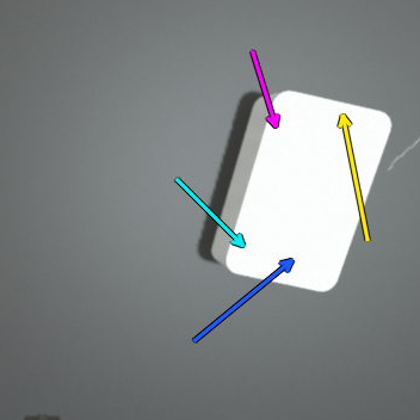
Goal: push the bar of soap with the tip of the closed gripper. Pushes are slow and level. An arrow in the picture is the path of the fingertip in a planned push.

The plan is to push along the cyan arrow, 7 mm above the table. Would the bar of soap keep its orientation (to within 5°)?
No
